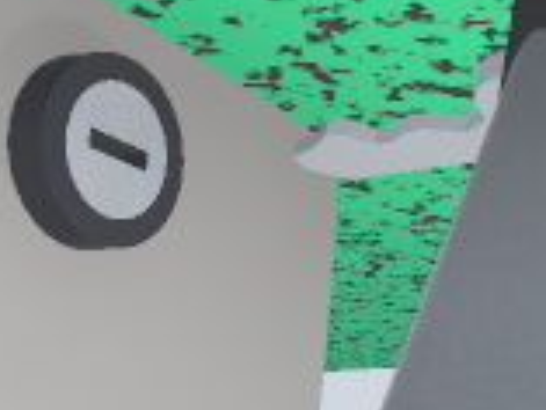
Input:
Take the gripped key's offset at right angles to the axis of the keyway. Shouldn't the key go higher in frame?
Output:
Yes

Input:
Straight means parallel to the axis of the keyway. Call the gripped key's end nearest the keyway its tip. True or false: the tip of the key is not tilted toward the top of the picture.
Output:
True

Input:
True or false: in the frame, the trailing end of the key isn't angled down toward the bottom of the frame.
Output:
True

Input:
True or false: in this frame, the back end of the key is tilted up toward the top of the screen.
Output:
True

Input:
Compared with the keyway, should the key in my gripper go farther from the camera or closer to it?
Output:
It should go closer to the camera.

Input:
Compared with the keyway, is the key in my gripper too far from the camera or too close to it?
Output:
It's too far from the camera.

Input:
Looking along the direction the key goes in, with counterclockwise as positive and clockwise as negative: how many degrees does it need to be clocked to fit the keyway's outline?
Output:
13°
